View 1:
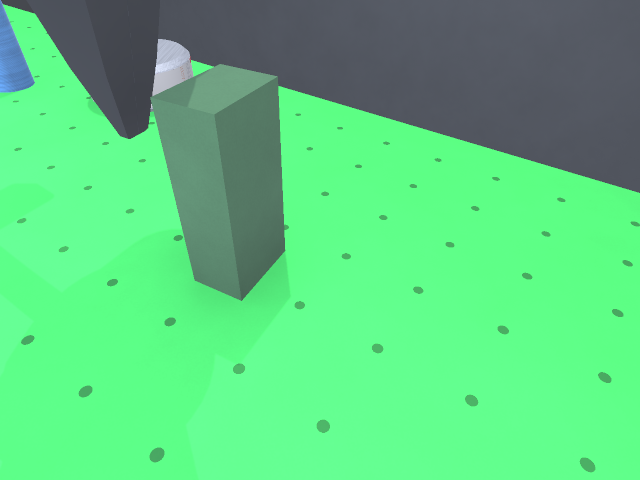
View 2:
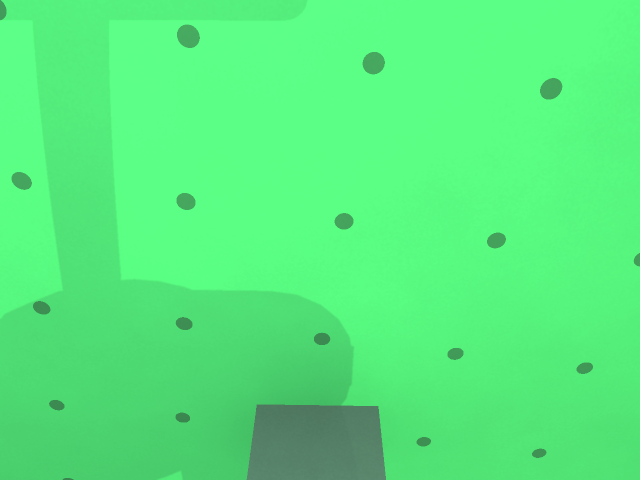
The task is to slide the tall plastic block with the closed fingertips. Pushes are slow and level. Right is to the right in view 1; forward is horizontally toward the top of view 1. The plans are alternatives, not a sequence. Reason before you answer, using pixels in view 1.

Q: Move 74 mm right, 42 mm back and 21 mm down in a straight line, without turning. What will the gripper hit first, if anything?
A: Path of the gripper's tip: (135, 134) to (294, 232)
Height above the table: 58 mm to 37 mm
After 28 mm, a finger hits the tall plastic block at (187, 80).
Answer: The tall plastic block

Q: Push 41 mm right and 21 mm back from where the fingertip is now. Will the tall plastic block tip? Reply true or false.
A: Center of mass: (231, 189)
Path: (135, 134) to (216, 159)
The push is 58 mm up, and the edge of the base is 14 mm past the center of mass.
Tipping takes table friction over about 0.2, and most tables have more.
Answer: true

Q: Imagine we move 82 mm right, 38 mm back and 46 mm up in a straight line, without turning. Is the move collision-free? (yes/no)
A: Path of the gripper's tip: (135, 134) to (317, 63)
Height above the table: 58 mm to 104 mm
After 36 mm, a finger hits the tall plastic block at (206, 70).
Answer: no

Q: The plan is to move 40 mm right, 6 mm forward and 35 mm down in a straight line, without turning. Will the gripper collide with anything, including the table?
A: Path of the gripper's tip: (135, 134) to (235, 191)
Height above the table: 58 mm to 24 mm
After 37 mm, a finger hits the tall plastic block at (216, 66).
Answer: Yes.
